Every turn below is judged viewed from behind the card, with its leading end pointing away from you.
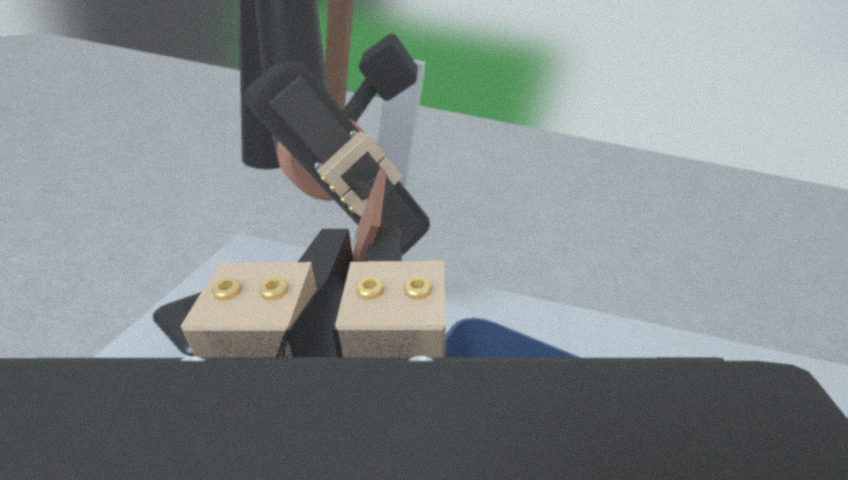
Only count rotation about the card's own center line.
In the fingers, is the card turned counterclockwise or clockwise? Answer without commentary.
clockwise
